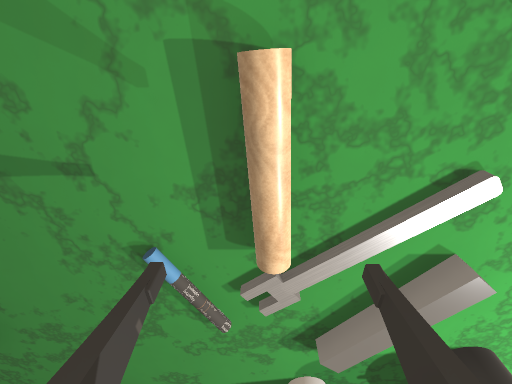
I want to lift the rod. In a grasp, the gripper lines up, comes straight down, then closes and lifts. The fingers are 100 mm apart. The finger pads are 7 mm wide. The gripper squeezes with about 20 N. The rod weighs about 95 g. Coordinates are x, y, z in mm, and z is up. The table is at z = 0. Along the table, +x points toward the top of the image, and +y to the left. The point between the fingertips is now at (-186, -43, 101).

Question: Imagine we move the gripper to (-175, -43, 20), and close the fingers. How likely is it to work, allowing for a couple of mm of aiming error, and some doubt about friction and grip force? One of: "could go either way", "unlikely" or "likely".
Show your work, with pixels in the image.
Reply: Open fingertips: (200, 180) and (327, 180)
Their height above the table: 20 mm
Way in: clear.
The fingers overlap it by 14 mm from their tips.
Width at the pads: 32 mm
Once gripped, the pads press on it about 10° from head-on.
Weight: about 95 g
Center of mass: (269, 178), 1 mm horizontally from the middle of where it's gripped
The pads can hold that.
Answer: likely
